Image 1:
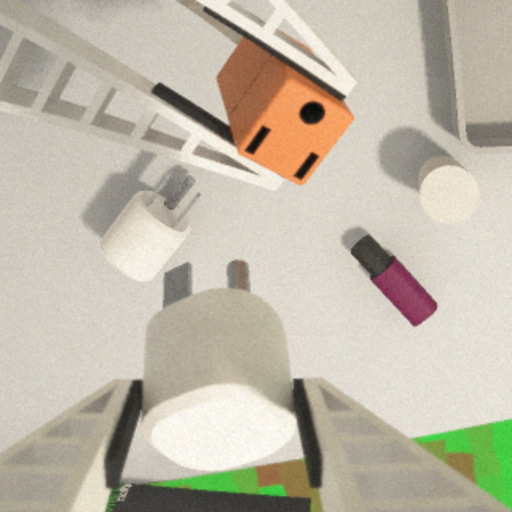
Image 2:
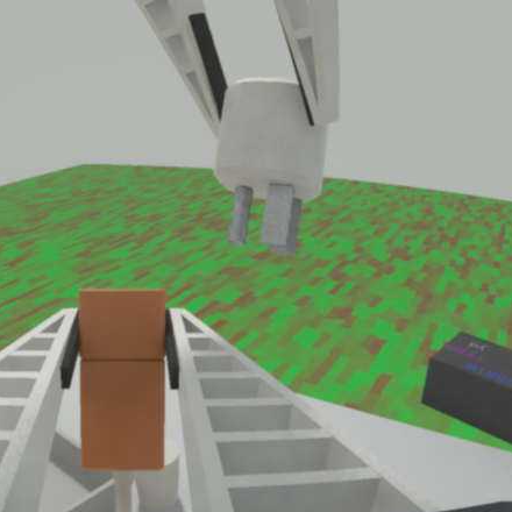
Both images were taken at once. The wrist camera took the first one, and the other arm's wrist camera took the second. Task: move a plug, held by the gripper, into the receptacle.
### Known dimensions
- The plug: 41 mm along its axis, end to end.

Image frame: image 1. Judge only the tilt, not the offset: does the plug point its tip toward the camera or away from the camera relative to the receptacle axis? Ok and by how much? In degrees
7° toward

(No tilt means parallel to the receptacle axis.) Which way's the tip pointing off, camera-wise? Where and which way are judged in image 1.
Toward the camera.

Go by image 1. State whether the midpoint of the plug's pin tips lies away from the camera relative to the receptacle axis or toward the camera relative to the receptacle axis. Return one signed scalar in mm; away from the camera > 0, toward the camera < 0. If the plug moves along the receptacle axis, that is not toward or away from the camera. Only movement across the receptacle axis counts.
22.4

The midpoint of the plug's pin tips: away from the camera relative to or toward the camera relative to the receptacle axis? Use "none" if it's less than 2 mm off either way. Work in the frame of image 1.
Away

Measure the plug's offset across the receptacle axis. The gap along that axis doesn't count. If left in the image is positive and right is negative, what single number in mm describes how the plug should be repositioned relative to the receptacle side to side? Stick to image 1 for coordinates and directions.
-25.1 mm

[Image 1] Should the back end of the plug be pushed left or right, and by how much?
Right, 7°

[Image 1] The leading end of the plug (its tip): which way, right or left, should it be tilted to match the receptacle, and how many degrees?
Left, 7°

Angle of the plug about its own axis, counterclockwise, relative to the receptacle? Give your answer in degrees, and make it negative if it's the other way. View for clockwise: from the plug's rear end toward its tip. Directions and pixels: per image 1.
-26

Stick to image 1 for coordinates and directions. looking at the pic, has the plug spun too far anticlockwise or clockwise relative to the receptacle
clockwise
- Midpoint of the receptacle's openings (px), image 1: (296,134)
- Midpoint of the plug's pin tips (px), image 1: (214,276)
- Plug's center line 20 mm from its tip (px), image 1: (216,347)
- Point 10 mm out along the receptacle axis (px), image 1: (305,156)
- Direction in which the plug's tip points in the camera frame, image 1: [-0.04, -0.80, 0.61]
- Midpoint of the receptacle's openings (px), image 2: (123,289)
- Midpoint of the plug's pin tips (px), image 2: (258,247)
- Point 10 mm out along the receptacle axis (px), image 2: (123,248)
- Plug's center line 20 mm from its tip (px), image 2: (269,171)
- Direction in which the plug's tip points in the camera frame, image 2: [-0.17, 0.98, 0.02]
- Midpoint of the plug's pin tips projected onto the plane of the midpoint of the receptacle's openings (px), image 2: (258,289)
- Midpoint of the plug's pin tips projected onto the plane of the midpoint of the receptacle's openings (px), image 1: (209,248)

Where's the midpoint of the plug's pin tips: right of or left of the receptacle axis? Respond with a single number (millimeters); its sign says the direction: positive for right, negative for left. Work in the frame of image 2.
33.5

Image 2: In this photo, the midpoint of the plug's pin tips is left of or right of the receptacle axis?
Right
